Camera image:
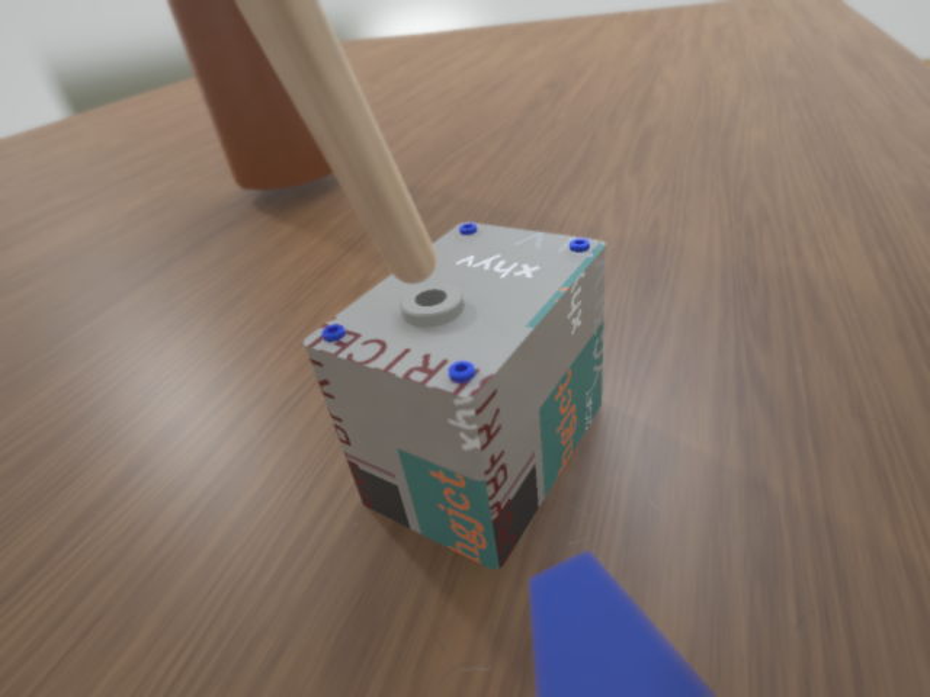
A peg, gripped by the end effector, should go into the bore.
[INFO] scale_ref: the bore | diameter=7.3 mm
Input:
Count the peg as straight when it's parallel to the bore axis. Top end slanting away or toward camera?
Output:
toward
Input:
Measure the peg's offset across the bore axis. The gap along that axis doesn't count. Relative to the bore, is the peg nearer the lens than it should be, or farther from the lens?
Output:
Nearer
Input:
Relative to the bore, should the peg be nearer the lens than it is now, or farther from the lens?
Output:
Farther
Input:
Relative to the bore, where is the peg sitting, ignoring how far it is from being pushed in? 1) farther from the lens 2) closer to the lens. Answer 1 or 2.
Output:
2
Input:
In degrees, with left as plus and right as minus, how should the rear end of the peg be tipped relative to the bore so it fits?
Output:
-12.2°
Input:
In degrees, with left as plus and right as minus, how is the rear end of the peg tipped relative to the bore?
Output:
+12.2°
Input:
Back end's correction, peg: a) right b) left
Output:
a
